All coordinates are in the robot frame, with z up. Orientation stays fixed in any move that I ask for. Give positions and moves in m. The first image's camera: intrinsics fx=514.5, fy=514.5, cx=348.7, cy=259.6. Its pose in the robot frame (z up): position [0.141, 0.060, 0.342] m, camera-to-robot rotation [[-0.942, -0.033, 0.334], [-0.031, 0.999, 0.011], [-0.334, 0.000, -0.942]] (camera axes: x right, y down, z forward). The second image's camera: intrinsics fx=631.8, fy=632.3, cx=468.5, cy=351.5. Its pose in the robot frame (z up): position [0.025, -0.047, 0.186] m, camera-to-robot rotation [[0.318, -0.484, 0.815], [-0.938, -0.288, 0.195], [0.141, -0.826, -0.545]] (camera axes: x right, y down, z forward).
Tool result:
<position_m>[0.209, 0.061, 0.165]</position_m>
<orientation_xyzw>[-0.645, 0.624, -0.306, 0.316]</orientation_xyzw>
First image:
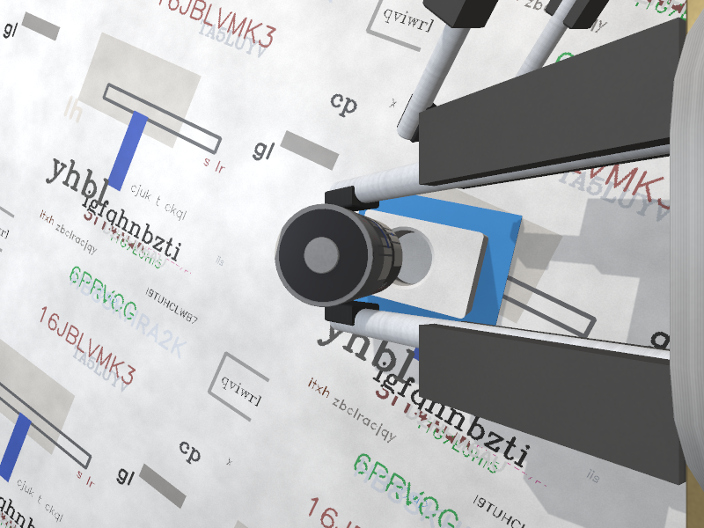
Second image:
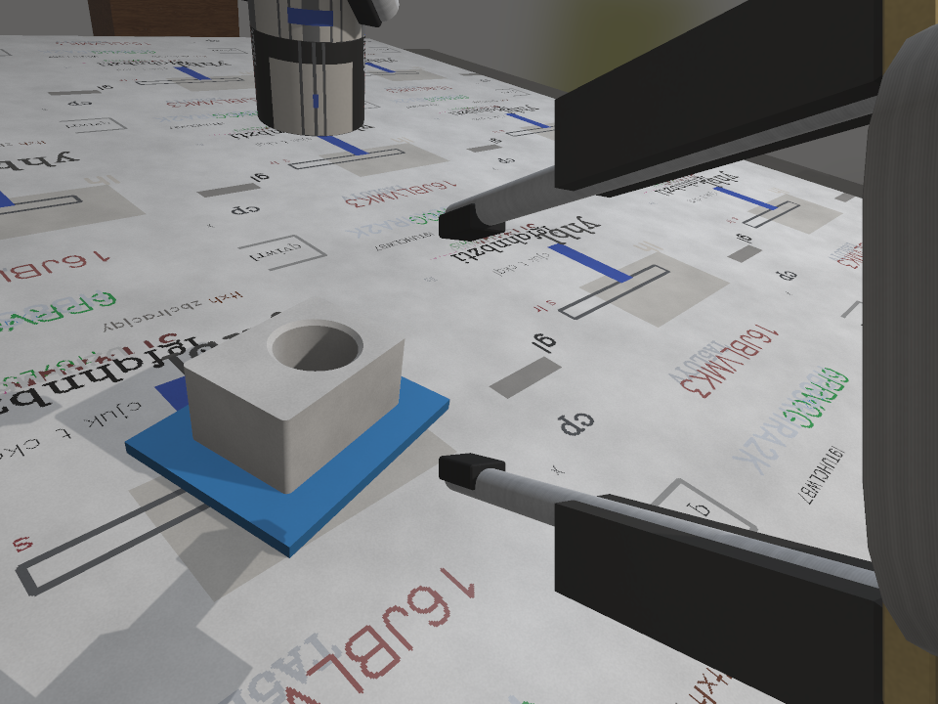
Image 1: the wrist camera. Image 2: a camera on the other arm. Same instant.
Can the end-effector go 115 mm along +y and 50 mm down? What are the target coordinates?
[0.209, 0.176, 0.115]
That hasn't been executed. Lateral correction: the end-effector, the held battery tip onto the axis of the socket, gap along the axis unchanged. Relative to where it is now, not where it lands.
[0.005, 0.000, 0.000]
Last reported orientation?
[-0.645, 0.624, -0.306, 0.316]
